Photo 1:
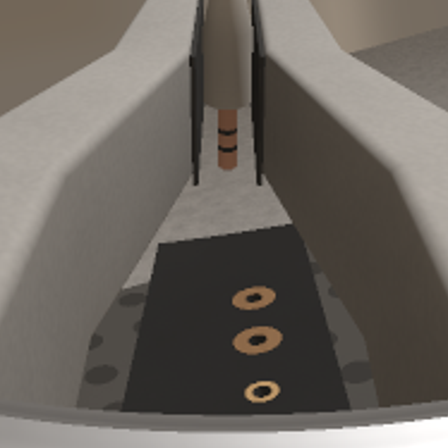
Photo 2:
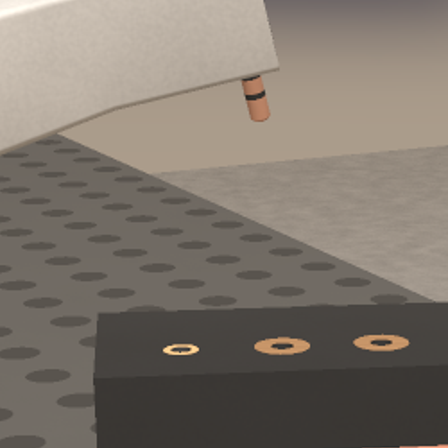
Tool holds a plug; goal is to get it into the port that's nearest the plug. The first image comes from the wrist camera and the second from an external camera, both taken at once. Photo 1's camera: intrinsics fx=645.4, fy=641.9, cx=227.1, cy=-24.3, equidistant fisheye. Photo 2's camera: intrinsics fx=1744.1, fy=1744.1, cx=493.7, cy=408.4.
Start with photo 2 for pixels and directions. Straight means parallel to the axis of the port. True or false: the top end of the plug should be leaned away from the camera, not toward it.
True
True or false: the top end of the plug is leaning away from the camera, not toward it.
False
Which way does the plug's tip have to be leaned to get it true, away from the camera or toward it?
Toward
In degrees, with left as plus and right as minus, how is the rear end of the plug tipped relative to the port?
+12°
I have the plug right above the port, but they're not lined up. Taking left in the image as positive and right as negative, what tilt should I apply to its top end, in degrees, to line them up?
-12°
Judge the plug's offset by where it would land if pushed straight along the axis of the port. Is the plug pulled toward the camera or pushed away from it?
pulled
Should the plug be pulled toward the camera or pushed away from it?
pushed
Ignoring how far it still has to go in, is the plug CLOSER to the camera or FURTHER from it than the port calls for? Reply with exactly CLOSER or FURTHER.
CLOSER
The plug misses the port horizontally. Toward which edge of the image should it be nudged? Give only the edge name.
right
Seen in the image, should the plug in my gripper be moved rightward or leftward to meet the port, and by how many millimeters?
Rightward, 2.9 mm
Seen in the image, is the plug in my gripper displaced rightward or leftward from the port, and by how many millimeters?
Leftward, 2.9 mm
